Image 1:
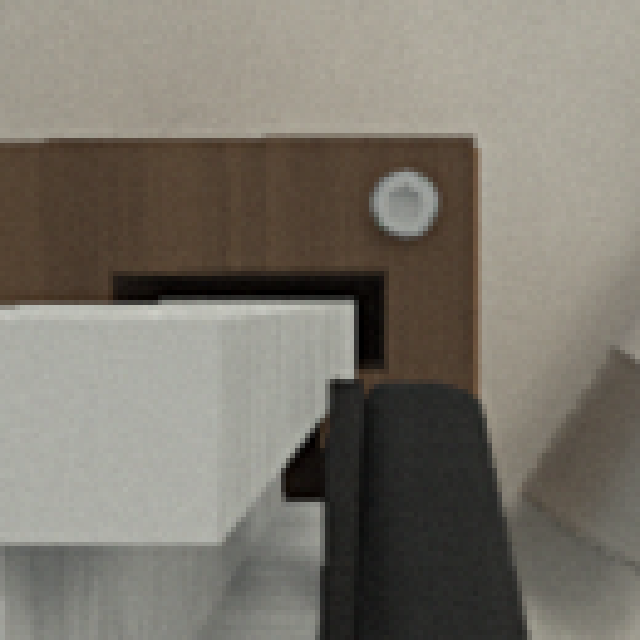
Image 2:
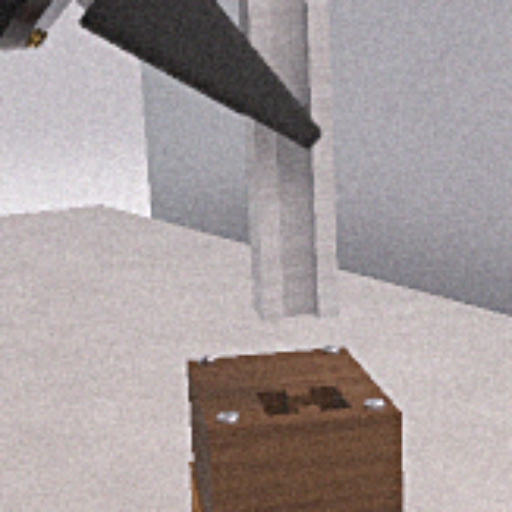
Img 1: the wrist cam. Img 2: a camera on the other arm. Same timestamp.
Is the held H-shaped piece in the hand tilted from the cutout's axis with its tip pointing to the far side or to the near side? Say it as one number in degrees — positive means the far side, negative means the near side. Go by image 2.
0
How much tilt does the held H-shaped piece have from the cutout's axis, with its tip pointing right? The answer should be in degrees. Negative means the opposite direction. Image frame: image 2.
0
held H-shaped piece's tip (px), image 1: (218, 439)
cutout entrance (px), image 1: (248, 409)
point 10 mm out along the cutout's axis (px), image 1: (237, 416)
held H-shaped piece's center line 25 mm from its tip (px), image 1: (180, 467)
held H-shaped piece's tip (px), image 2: (295, 312)
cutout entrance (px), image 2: (302, 399)
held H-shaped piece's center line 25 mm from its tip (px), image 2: (291, 215)
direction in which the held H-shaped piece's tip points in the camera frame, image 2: [0.04, 0.97, 0.22]
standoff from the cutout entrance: 23.2 mm
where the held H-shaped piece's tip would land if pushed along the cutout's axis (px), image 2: (298, 399)
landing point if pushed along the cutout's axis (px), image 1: (246, 421)
